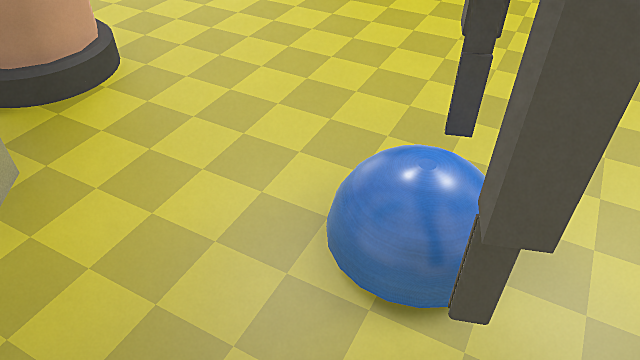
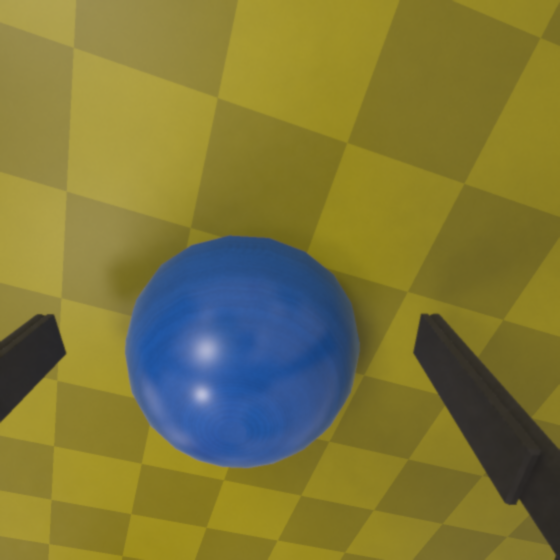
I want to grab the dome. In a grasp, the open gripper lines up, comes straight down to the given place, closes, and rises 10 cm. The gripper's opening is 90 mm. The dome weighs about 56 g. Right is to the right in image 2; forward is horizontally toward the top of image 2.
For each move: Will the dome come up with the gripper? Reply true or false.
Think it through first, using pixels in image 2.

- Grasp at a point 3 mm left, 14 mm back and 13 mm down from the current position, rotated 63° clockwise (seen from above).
Open fingertips: [146, 221] and [298, 442]
Their height above the table: 6 mm
Way in: clear.
The fingers overlap it by 30 mm from their tips.
Width at the pads: 69 mm
Once gripped, the pads press on it about 15° from head-on.
Weight: about 56 g
Center of mass: [242, 368], 2 mm horizontally from the middle of where it's gripped
The pads can hold that.
Answer: true
